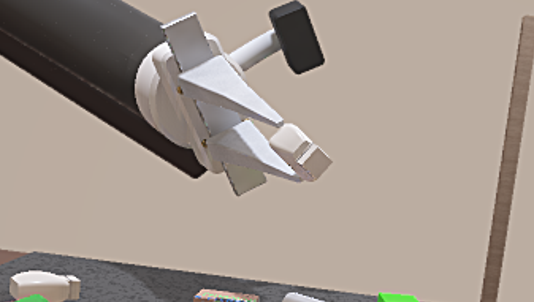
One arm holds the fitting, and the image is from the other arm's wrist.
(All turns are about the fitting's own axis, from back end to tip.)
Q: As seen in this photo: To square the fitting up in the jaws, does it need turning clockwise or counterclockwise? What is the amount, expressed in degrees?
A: Clockwise, 22 degrees
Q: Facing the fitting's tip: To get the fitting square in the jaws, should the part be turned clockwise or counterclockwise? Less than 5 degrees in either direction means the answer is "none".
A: Clockwise
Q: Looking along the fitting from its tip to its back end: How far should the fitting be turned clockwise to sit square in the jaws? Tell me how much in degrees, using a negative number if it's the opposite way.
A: 22
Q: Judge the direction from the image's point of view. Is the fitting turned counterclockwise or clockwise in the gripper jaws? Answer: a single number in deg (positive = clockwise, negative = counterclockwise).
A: -22
